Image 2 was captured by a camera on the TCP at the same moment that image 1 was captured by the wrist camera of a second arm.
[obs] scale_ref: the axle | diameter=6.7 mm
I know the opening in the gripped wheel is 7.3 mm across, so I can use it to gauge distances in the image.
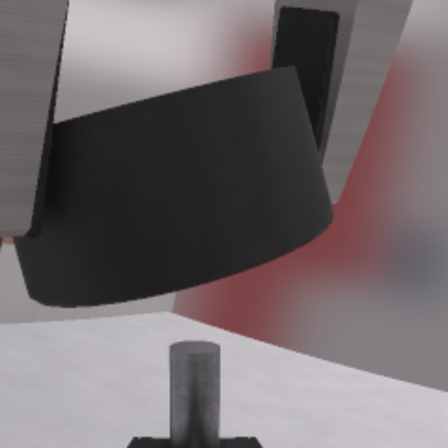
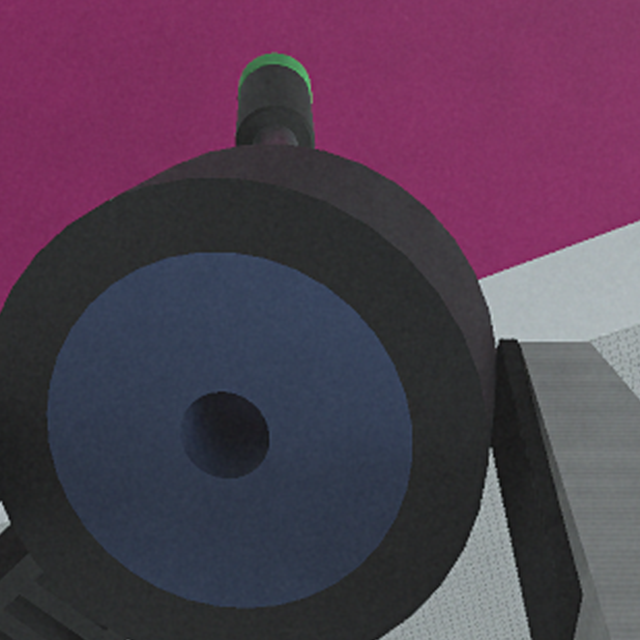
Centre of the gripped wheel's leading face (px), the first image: [182, 258]
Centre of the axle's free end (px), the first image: [194, 346]
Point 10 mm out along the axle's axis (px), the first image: [194, 274]
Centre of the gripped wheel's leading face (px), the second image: [275, 360]
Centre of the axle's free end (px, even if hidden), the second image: [276, 329]
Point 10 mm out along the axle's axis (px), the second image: [277, 373]
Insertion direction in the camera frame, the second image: [0.00, -0.39, 0.92]
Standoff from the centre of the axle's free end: 11.8 mm
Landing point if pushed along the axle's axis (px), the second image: [275, 309]
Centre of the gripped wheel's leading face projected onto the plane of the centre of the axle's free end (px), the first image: [182, 343]

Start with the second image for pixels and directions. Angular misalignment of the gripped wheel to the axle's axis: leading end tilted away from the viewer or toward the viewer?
Away

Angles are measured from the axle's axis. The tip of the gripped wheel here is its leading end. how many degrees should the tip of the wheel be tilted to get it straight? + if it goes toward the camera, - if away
+10°

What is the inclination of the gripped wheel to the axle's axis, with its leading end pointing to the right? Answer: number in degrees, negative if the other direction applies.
12

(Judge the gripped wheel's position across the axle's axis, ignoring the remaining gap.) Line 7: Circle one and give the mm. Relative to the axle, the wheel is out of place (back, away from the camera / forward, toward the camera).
Forward, toward the camera, 2.3 mm

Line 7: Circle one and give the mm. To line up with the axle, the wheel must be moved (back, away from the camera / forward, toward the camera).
Back, away from the camera, 2.3 mm

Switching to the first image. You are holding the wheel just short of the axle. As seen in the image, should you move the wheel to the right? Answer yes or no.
Yes

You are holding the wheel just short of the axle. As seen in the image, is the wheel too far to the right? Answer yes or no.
No

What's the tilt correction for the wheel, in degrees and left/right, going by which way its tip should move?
15° left

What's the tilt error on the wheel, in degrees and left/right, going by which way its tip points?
15° right
